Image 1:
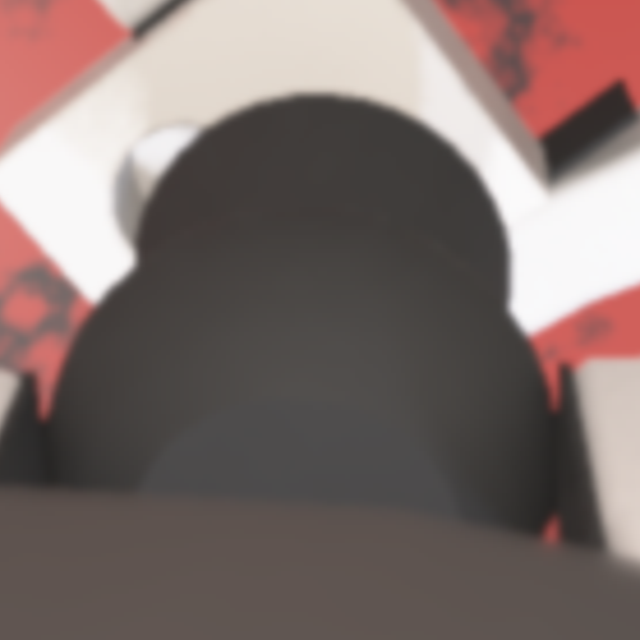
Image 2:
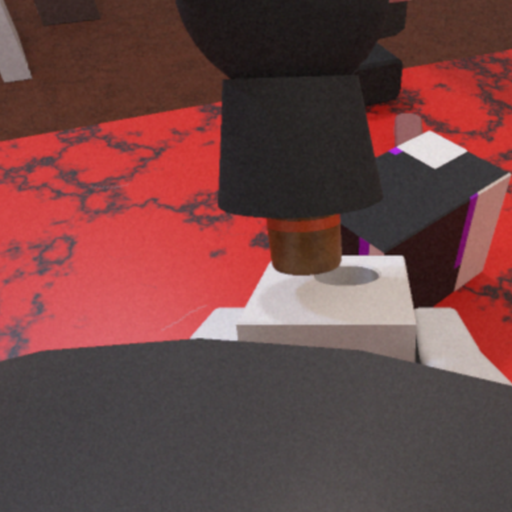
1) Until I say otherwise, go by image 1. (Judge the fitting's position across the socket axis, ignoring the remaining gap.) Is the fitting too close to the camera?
Yes.

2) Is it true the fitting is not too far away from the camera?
Yes

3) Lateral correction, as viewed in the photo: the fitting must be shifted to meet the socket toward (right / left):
Left
